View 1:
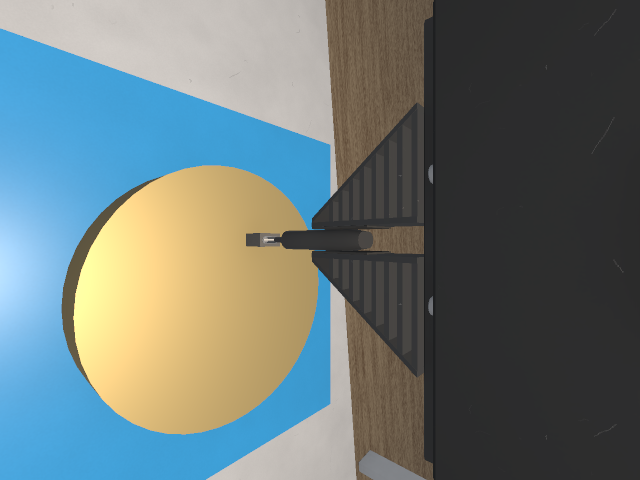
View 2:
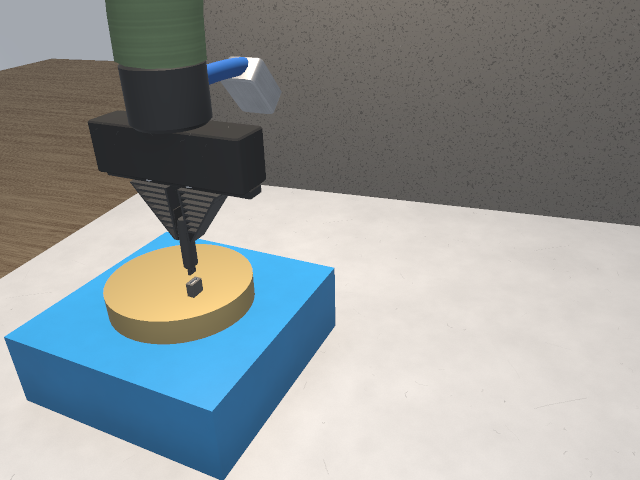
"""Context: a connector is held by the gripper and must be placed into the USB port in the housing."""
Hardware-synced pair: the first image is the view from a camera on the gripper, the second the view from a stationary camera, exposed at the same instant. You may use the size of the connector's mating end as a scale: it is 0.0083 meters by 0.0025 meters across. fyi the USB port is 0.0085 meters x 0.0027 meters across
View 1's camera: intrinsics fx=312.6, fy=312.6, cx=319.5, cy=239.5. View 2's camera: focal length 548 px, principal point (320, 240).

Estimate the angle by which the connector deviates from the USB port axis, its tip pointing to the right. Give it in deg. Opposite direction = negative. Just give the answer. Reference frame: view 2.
0
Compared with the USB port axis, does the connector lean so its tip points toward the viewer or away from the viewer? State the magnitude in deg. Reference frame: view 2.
0°
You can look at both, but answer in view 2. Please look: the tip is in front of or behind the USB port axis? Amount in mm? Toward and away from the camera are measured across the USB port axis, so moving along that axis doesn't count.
in front, 0.1 mm
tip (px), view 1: (280, 239)
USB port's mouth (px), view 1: (270, 239)
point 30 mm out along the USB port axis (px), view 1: (317, 239)
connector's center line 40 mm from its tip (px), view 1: (351, 240)
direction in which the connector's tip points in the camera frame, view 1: [-0.74, 0.00, 0.67]
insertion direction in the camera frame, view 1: [-0.74, 0.00, 0.67]
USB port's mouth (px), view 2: (193, 281)
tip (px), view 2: (192, 273)
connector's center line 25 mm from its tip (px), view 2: (187, 244)
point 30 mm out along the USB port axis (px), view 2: (188, 246)
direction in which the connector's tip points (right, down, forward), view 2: [0.03, 0.89, 0.46]
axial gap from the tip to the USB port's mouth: 7.2 mm
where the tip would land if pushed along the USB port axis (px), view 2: (193, 281)
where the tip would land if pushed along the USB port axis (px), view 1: (270, 239)
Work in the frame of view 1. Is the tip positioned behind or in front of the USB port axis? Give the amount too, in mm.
behind, 0.1 mm
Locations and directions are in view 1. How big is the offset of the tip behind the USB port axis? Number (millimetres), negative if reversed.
0.1
